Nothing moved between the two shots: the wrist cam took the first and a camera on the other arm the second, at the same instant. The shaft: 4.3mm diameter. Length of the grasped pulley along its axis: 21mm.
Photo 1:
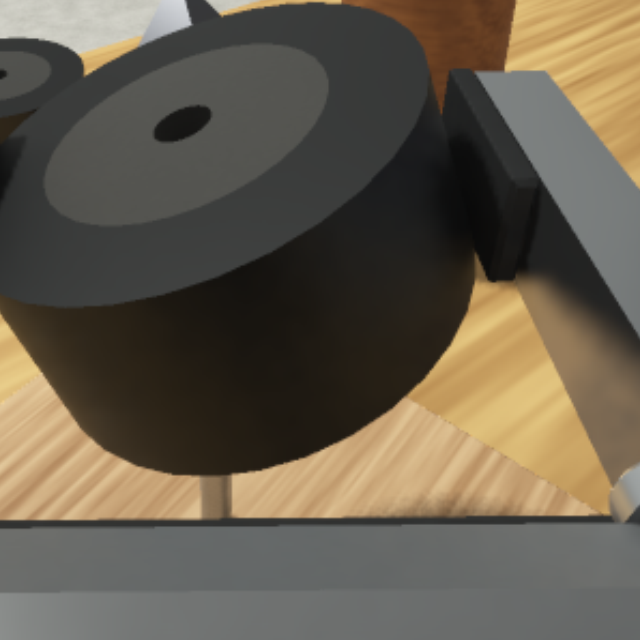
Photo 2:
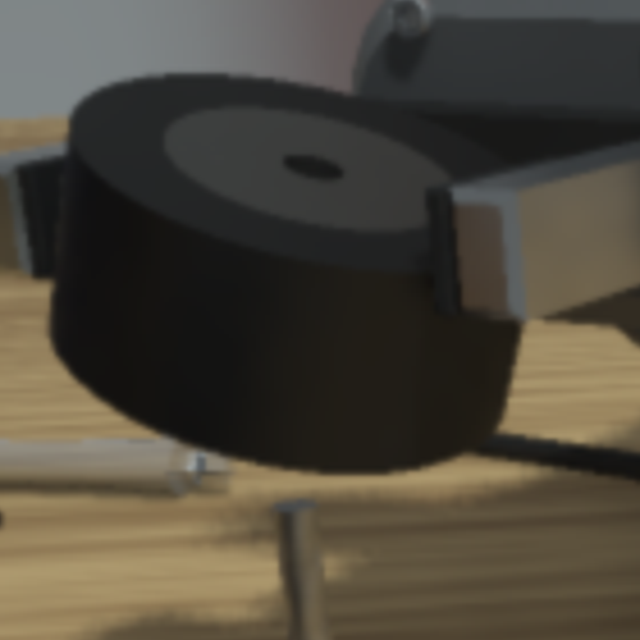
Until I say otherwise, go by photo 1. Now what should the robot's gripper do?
Tilt the grasped pulley's rear end 20° to the right, pivoting on its bottom. Shift the grasped pulley 4.7 mm to the left and 5.5 mm further from the camera. Then slide it straight on.
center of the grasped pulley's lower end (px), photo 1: (256, 284)
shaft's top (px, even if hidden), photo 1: (213, 326)
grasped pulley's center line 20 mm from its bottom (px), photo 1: (184, 128)
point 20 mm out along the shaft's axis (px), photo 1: (210, 188)
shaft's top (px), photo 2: (294, 505)
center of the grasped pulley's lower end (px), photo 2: (281, 367)
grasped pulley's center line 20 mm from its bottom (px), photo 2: (312, 172)
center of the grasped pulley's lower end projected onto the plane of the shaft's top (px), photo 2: (295, 486)
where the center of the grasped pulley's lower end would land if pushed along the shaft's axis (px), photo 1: (254, 363)

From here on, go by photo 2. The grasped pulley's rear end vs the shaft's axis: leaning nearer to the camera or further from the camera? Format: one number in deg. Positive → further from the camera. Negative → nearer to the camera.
-14

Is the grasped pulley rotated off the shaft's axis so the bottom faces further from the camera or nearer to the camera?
further

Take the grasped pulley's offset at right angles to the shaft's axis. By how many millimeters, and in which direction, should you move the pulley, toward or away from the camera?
7.2 mm toward the camera
